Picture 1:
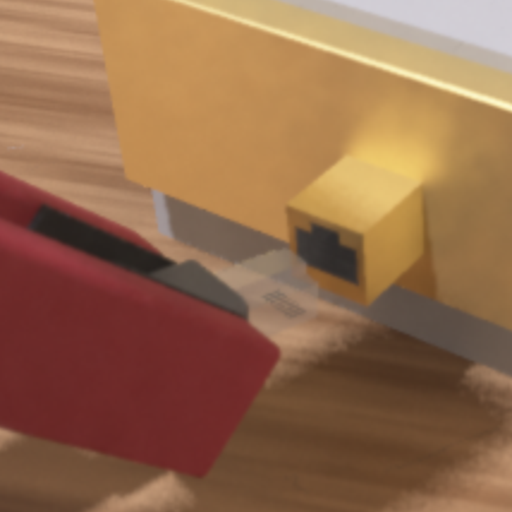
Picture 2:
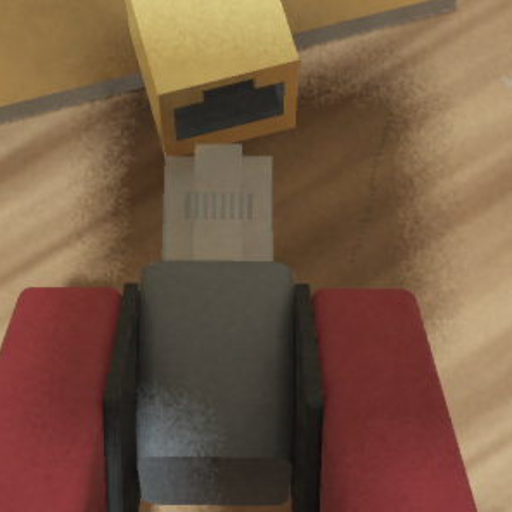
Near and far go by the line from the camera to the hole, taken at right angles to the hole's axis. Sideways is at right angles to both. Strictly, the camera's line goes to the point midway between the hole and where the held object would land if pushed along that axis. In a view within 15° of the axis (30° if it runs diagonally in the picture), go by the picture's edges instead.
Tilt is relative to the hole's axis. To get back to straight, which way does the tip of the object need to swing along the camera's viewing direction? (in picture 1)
Away from the camera

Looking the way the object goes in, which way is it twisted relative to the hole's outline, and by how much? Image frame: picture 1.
Clockwise, 1.9°

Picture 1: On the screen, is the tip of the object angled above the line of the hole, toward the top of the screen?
No

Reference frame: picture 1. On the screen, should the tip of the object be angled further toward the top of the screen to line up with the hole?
Yes

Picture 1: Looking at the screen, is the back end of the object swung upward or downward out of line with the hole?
upward

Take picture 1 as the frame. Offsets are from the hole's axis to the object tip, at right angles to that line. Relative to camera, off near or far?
Far
